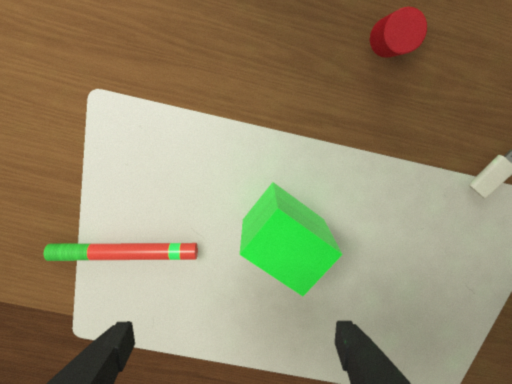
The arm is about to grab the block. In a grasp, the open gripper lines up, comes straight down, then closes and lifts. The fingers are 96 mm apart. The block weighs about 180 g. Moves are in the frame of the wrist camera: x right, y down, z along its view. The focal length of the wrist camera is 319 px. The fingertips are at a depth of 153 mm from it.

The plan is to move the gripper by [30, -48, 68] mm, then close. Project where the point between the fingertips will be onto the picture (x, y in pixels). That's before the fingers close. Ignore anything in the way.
[284, 220]

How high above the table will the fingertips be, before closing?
76 mm

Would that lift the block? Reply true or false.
false

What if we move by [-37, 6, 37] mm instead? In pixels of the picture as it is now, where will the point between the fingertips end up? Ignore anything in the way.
[175, 315]

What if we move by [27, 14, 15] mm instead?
[288, 347]
